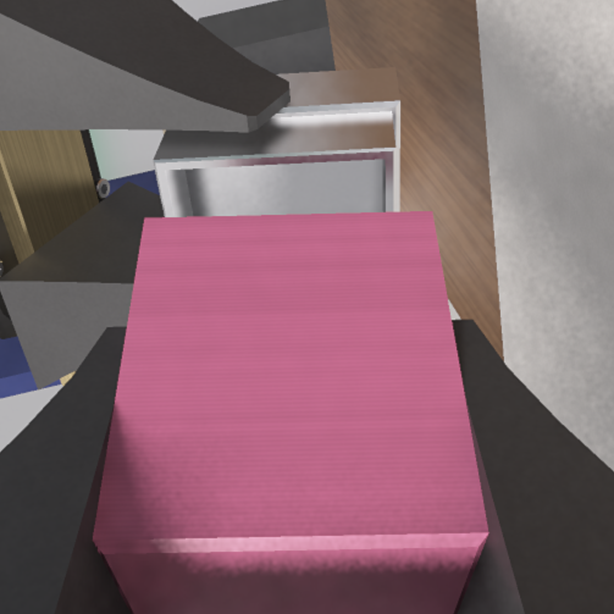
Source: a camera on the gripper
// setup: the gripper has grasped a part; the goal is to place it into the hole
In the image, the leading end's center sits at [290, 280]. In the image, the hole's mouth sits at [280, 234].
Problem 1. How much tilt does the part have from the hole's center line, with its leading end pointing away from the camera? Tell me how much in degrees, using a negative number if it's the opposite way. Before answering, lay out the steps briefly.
If it were straight, the part would be seen about 34° from end-on
It's seen about 46° from end-on
Its rear end leans 46 - 34 = 12° away from the camera, so its leading end points towards the camera
Answer: -12
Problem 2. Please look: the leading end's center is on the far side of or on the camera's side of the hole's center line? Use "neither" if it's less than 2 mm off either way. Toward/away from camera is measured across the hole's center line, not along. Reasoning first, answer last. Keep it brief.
Leading end at [290, 280], hole at [280, 234]
Gap along the axis ≈ 28.4 mm
Pushed straight in, it lands at [300, 183]
Its miss has a component of 52.6 px towards the camera
Scale that way ≈ 5.26 px/mm
Offset = 52.6 / 5.26 = 10.0 mm
Answer: Camera's side
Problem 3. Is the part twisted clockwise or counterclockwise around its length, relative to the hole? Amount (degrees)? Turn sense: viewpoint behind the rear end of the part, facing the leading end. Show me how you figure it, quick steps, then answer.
Across its leading end, its midline runs from [168, 282] to [414, 277]
Matched to the hole, that would run from [169, 287] to [414, 272]
So it's rolled about 3° clockwise
Answer: Clockwise, 3 degrees
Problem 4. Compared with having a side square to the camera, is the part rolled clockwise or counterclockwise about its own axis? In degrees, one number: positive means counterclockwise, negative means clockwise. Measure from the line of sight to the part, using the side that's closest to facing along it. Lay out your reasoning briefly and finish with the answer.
Across its leading end, its midline runs from [168, 282] to [414, 277]
Square to the camera, that would run from [167, 281] to [413, 279]
So it's rolled about 1° counterclockwise
Answer: 1
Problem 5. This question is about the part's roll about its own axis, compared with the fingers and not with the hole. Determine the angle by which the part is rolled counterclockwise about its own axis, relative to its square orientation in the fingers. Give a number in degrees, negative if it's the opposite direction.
0
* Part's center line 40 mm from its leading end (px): [293, 557]
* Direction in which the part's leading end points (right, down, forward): [-0.01, -0.78, 0.62]
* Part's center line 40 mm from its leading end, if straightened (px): [268, 511]
